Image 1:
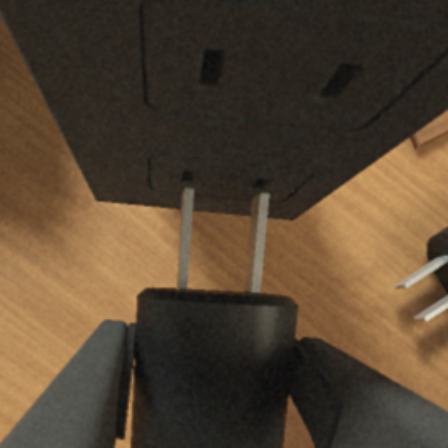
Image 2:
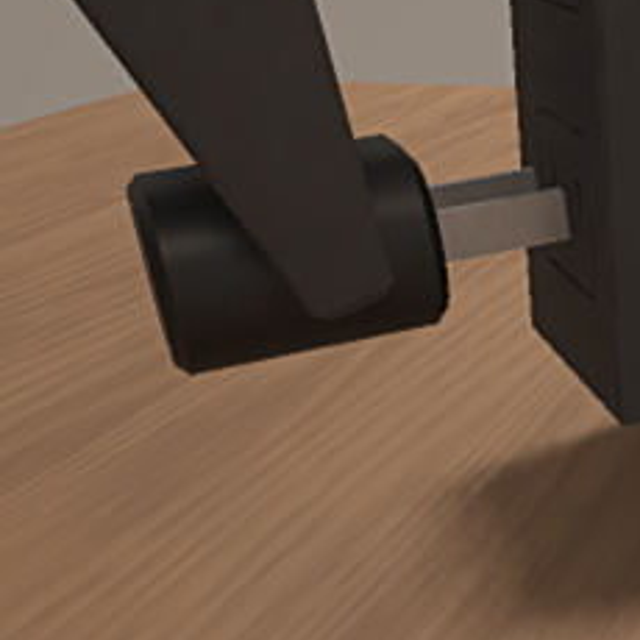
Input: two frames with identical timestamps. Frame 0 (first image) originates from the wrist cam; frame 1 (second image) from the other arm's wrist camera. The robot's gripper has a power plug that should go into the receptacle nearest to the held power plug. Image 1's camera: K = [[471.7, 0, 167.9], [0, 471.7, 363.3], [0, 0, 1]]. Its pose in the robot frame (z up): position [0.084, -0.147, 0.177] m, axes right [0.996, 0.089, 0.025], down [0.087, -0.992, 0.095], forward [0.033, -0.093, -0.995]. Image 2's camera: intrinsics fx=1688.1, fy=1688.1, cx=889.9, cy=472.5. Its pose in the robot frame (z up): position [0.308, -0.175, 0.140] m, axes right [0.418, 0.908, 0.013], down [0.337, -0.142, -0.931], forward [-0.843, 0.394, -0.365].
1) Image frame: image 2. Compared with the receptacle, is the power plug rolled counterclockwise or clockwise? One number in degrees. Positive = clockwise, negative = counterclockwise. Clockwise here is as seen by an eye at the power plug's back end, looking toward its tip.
1

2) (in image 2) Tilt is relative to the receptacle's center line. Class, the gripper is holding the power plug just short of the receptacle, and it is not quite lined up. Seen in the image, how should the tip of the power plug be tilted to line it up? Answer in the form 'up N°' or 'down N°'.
down 6°

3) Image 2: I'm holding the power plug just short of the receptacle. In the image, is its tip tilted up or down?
Up
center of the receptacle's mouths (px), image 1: (224, 181)
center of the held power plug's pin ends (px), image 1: (224, 192)
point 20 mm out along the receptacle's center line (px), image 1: (213, 297)
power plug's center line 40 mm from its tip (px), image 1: (207, 413)
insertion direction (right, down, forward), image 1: [0.09, -0.99, -0.09]
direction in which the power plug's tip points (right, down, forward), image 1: [0.06, -0.98, -0.19]
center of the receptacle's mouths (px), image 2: (565, 200)
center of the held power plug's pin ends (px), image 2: (552, 201)
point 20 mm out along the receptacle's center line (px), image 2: (408, 213)
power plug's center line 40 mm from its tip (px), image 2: (230, 261)
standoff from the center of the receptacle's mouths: 1.7 mm
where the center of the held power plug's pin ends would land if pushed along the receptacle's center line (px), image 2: (565, 200)
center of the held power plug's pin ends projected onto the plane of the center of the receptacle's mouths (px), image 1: (225, 181)

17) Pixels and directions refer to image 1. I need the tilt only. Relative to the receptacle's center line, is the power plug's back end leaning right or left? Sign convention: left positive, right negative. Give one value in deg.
-1
